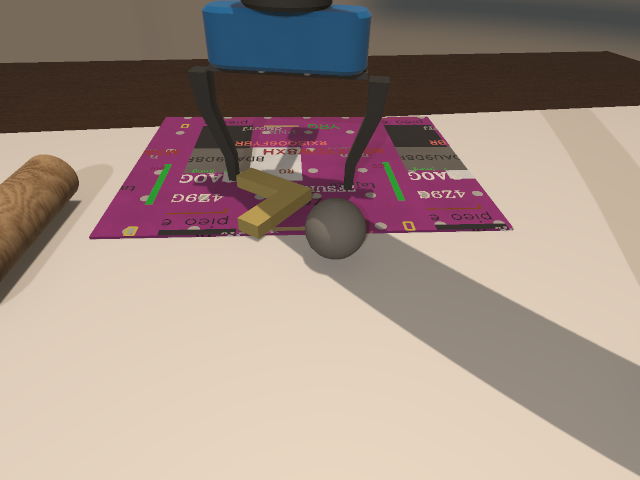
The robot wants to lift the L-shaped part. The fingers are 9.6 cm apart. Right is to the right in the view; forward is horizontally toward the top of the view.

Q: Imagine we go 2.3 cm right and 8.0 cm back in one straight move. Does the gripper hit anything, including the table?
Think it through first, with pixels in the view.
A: Path of the gripper's tip: (290, 182) to (316, 234)
Height above the table: 0.5 cm to 0.5 cm
After 0.3 cm, a finger hits the L-shaped part at (237, 181).
Answer: Yes.
